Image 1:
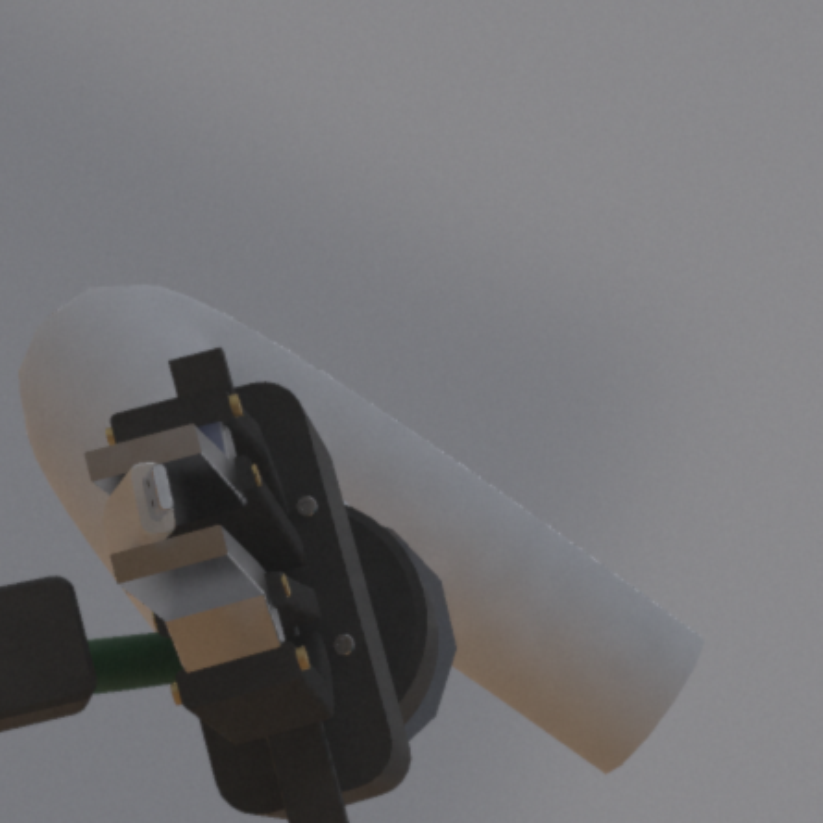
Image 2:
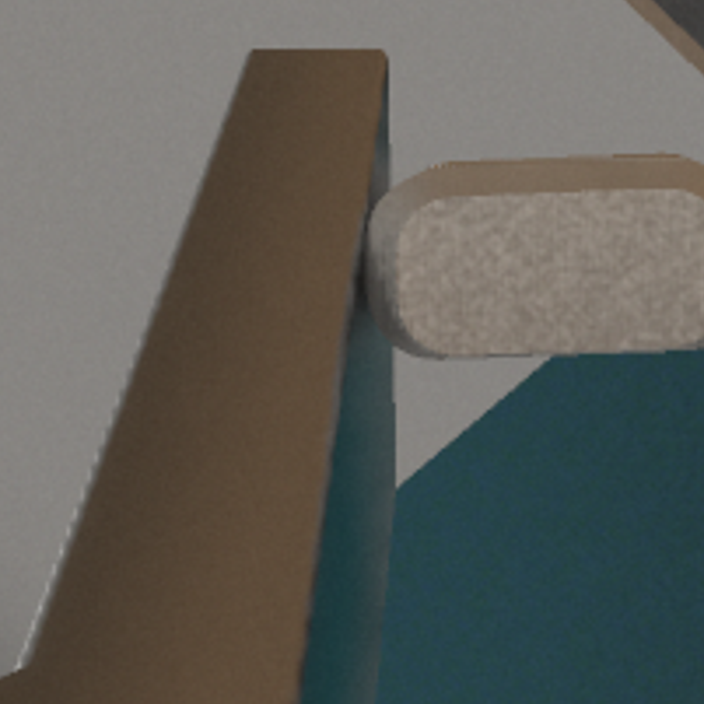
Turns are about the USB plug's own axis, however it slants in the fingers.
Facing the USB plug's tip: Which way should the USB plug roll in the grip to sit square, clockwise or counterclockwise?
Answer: Counterclockwise
